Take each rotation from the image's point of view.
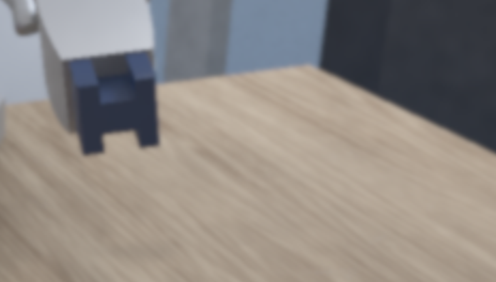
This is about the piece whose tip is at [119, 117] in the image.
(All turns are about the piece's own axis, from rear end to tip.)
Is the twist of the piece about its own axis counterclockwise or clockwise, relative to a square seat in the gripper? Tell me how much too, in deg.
Clockwise, 8°
